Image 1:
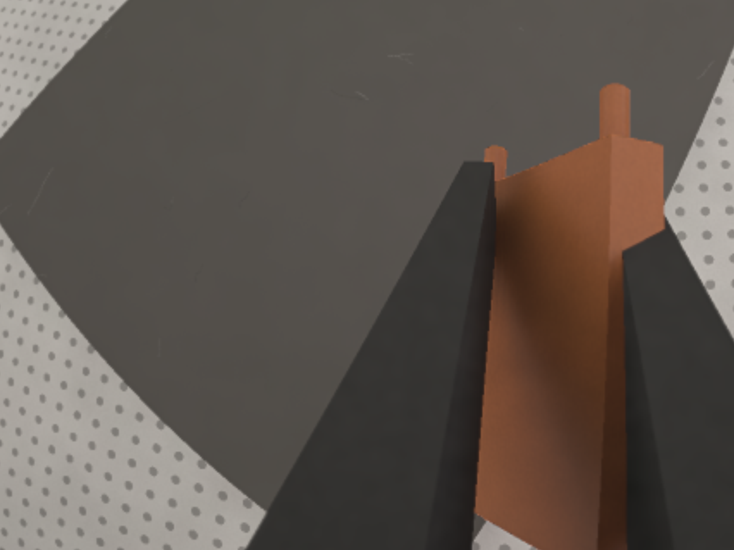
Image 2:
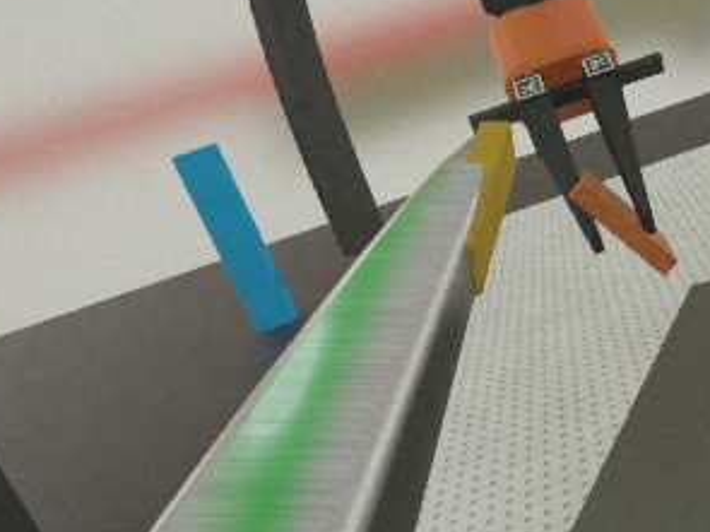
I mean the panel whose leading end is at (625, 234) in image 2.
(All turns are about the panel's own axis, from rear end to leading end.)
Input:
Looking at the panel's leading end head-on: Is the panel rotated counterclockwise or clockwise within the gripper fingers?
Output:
Counterclockwise
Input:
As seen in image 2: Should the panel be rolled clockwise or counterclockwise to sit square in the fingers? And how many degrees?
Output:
30.3° clockwise
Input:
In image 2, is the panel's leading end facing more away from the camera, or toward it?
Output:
Toward
